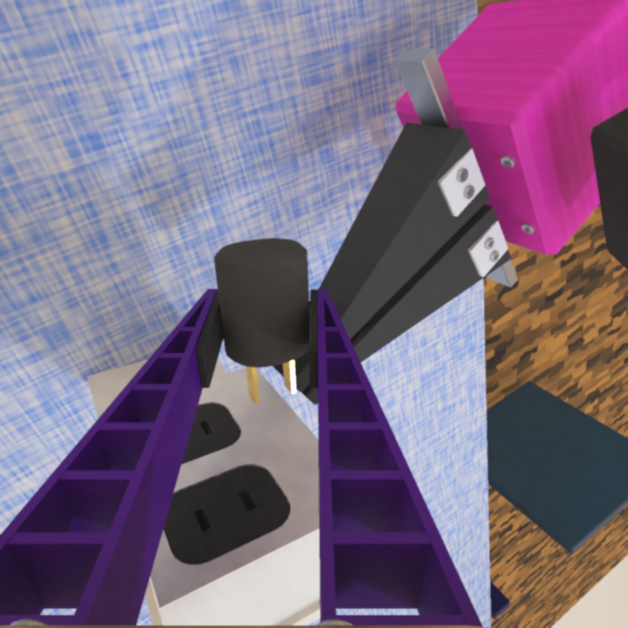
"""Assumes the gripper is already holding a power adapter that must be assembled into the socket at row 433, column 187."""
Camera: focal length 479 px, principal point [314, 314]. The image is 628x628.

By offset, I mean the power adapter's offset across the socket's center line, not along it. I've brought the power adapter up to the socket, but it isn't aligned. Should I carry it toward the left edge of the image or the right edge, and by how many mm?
The left edge, 28.7 mm
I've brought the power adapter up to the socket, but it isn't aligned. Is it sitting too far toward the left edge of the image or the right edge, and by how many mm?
The right edge, 28.7 mm
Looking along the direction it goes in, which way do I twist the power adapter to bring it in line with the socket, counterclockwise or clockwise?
Twist it 3° counterclockwise.
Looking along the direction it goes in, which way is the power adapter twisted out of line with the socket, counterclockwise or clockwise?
It's twisted 3° clockwise out of line.
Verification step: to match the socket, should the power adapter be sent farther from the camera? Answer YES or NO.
NO
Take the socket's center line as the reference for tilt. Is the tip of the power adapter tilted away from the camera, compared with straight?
No
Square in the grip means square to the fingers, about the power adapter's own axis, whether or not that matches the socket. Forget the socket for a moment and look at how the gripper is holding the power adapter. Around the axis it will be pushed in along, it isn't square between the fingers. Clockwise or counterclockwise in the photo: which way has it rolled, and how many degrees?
counterclockwise, 26 degrees
